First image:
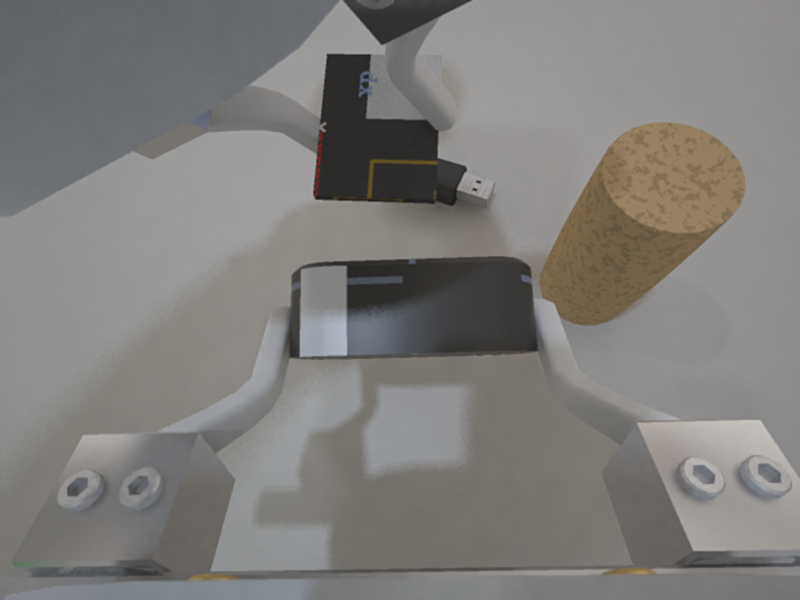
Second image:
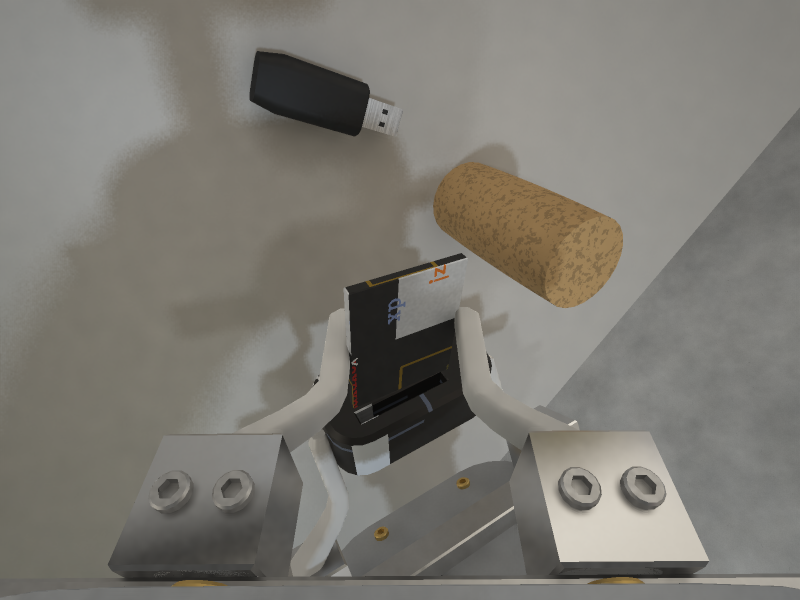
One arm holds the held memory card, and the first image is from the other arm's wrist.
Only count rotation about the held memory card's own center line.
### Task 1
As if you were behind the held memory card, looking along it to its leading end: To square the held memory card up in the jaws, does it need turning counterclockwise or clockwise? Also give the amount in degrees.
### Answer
Clockwise, 28.7 deg

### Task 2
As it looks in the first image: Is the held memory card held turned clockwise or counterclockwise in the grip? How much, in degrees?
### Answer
Clockwise, 28.7 deg

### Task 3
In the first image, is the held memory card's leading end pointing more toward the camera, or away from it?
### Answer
Toward

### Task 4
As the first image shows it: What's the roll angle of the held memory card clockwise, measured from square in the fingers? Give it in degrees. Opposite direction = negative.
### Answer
28.7

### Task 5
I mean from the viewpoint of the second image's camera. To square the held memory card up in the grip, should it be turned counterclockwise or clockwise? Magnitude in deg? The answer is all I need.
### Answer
Clockwise, 28.7 deg
